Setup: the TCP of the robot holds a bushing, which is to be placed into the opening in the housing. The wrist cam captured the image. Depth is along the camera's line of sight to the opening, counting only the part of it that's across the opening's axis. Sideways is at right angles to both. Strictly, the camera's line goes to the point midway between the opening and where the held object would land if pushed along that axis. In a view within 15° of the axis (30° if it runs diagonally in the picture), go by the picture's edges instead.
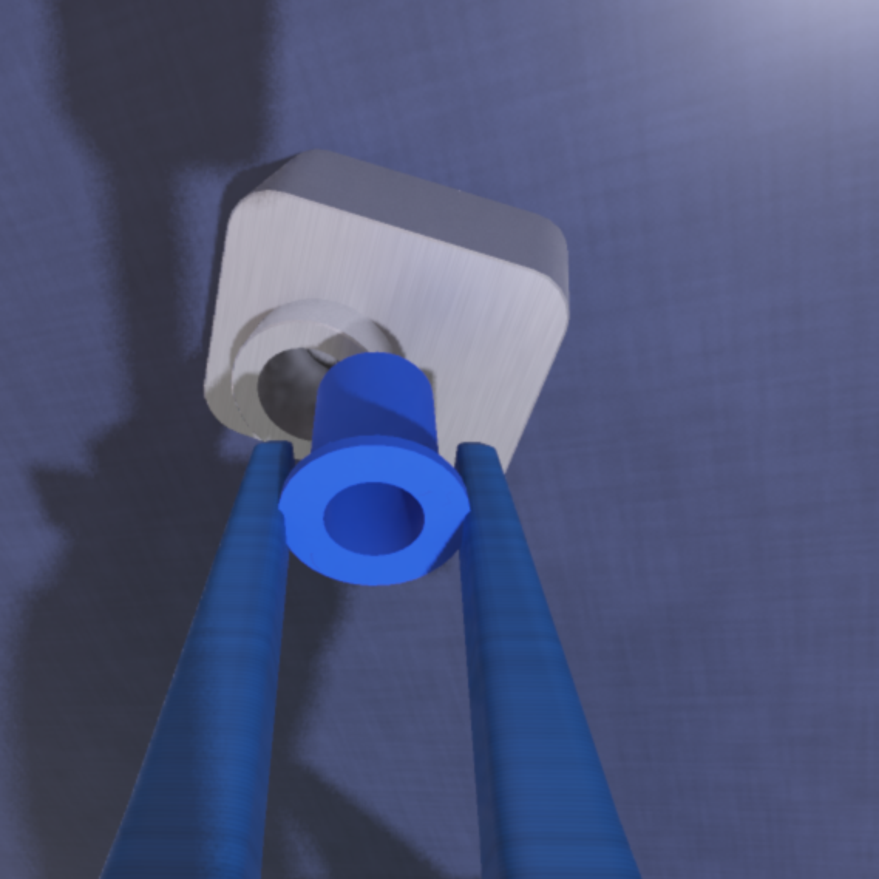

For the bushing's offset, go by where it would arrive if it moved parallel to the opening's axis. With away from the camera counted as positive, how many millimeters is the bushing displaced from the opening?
-11.6 mm
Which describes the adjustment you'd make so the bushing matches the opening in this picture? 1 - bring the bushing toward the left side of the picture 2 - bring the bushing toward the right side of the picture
1
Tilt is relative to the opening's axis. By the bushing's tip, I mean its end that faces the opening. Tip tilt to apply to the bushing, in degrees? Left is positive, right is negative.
-12°
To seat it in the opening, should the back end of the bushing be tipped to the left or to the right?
left
